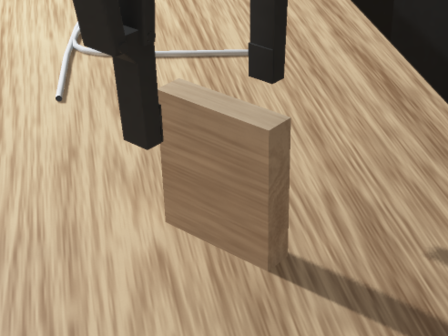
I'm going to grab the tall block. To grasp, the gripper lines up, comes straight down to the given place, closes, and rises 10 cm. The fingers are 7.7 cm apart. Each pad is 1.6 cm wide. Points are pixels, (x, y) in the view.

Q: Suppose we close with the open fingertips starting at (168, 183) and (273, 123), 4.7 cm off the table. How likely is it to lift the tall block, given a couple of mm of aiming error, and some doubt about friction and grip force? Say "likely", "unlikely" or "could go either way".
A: likely
